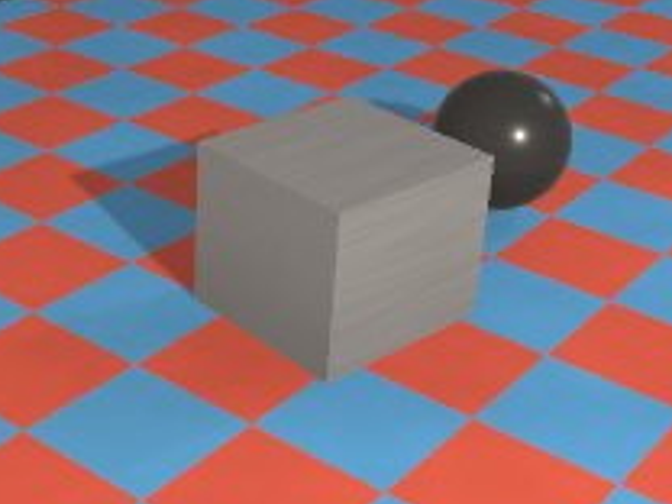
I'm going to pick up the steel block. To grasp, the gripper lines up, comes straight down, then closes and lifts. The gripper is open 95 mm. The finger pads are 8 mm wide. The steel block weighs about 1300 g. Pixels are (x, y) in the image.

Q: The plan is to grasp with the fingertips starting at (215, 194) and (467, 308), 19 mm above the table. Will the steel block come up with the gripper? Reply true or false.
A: true
